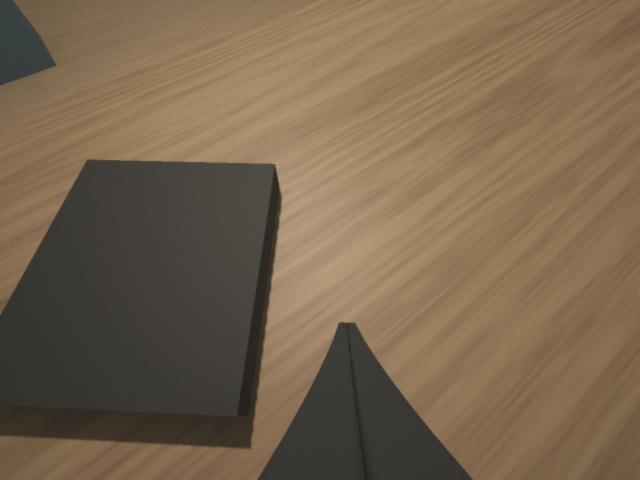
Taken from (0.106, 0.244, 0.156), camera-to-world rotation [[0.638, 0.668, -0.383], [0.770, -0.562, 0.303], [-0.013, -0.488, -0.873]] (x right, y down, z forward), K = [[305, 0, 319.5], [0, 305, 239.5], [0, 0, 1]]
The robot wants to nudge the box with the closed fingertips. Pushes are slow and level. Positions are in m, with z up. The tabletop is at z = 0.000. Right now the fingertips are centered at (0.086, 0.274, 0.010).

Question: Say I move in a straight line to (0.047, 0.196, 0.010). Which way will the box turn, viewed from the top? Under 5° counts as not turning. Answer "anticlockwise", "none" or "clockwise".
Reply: clockwise

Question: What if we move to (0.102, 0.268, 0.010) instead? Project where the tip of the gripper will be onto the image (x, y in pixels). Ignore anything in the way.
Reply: (361, 362)
